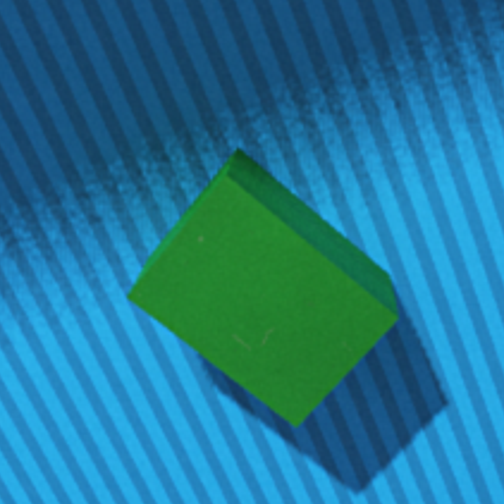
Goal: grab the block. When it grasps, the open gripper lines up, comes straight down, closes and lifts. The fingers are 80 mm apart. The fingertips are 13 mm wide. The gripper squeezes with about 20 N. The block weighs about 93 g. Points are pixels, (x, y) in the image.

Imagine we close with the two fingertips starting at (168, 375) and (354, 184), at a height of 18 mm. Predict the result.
It's held firmly, and lifts cleanly.
